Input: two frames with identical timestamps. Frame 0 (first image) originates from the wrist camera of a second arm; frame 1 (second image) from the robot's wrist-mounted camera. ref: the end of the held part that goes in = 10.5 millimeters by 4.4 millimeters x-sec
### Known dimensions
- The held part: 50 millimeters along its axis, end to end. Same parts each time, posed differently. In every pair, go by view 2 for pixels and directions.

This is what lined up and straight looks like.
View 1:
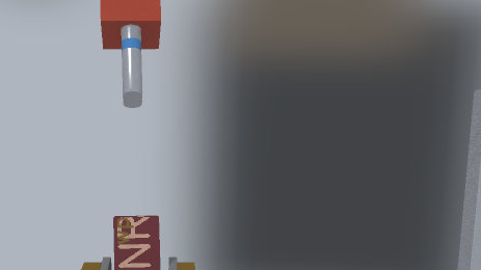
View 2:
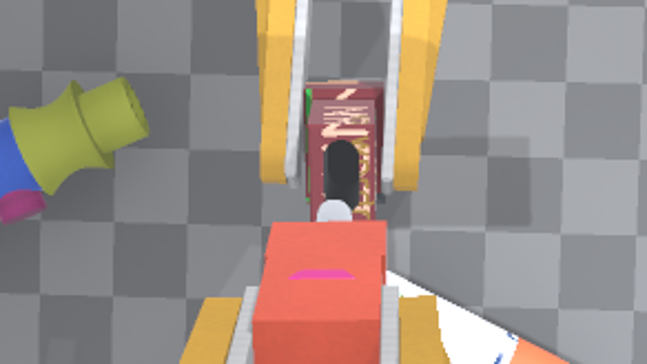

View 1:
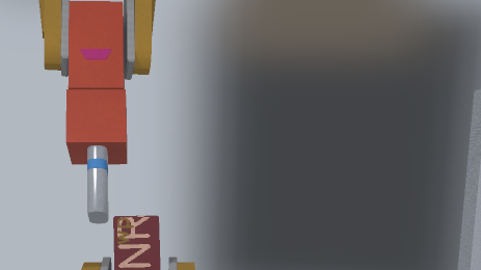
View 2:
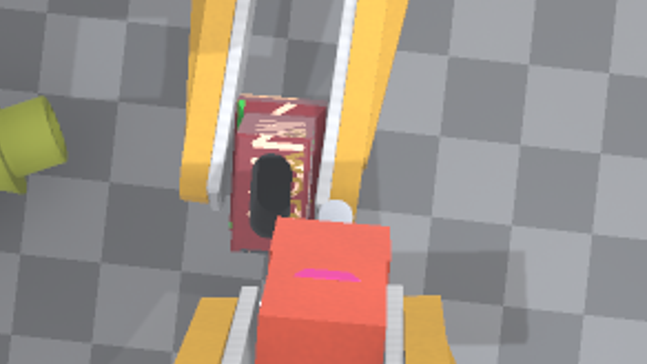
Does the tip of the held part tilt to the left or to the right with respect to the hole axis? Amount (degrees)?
1° right

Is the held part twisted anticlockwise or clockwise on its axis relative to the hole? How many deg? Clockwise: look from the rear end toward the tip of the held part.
1° clockwise

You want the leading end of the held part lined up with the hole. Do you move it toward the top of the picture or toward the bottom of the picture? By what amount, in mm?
5 mm up

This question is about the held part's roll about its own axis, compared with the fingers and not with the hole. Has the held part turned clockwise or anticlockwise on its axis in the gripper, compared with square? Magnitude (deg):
6° clockwise

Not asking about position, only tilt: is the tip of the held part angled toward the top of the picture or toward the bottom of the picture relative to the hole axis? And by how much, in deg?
4° up
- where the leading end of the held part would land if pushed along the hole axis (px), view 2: (334, 233)
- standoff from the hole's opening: 2 mm

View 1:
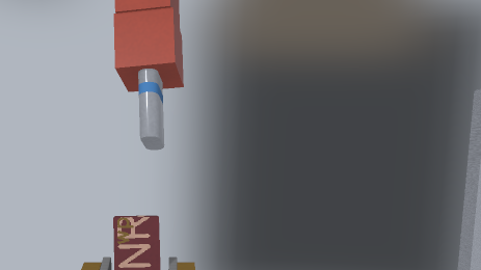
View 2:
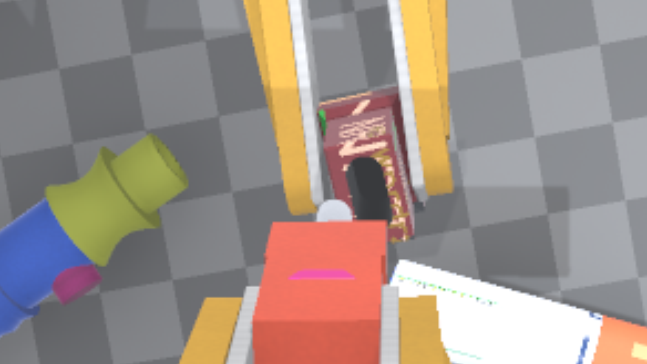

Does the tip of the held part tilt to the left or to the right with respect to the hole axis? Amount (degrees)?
0°

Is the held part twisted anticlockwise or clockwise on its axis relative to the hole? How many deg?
12° clockwise

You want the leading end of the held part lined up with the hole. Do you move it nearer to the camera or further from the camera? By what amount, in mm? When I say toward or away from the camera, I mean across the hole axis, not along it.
1 mm nearer

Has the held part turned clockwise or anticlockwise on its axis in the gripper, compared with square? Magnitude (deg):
0°

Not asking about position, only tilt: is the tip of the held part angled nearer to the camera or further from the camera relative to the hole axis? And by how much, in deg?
0°
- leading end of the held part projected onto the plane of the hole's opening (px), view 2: (339, 197)
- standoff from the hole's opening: 18 mm

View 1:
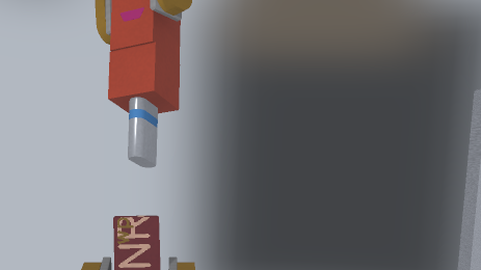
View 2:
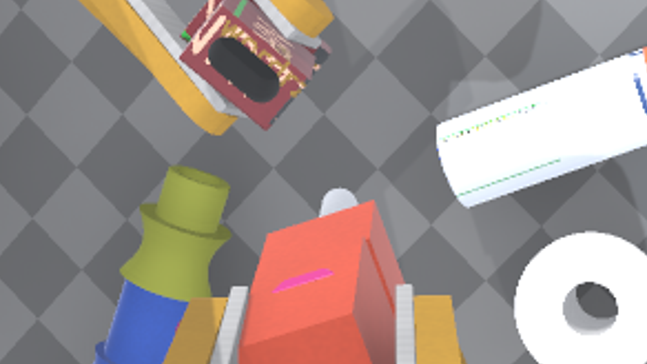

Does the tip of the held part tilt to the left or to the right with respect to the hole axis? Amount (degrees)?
2° right

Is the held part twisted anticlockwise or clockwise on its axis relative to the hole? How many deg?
30° clockwise

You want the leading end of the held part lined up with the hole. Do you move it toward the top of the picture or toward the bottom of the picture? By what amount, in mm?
16 mm up

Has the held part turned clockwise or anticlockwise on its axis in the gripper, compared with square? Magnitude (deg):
19° anticlockwise

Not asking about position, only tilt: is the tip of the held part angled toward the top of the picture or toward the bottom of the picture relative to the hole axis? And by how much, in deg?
3° up
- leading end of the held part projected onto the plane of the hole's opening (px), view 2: (351, 181)
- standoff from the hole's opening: 20 mm

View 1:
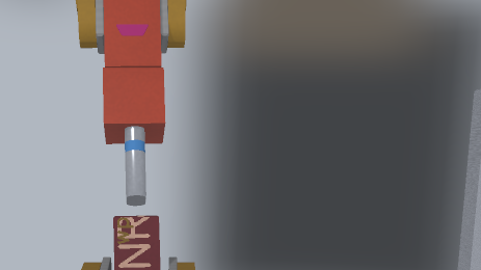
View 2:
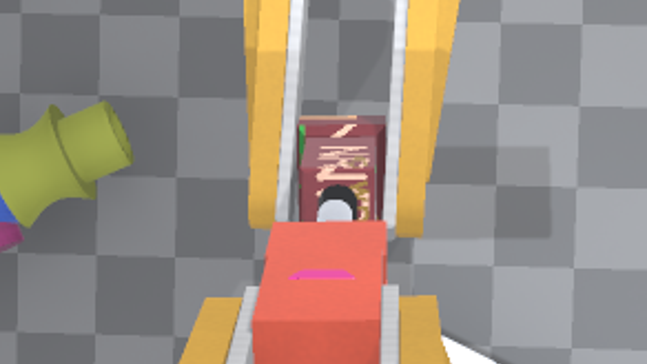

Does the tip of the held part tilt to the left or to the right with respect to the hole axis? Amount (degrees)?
0°

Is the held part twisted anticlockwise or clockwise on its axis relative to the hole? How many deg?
0°

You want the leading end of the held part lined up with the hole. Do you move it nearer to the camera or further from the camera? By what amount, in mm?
0 mm

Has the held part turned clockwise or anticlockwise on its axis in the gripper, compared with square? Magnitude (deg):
0°

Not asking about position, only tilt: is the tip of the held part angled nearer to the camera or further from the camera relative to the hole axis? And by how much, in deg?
0°
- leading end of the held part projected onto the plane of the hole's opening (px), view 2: (337, 225)
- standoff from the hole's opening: 5 mm
